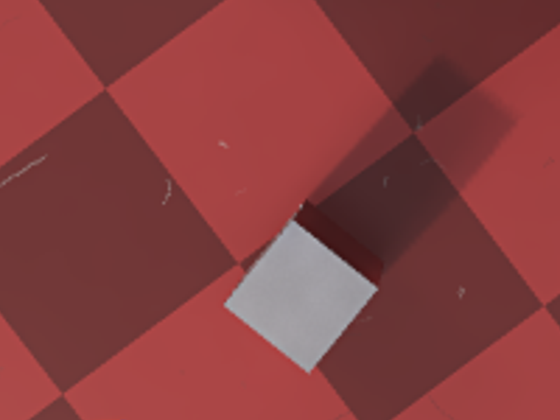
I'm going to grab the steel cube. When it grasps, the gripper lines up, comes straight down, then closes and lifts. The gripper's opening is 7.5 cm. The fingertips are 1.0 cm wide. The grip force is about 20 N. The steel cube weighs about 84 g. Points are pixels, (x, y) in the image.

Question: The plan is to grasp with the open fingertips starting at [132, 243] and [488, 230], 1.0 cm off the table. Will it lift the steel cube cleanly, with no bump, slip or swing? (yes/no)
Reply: no
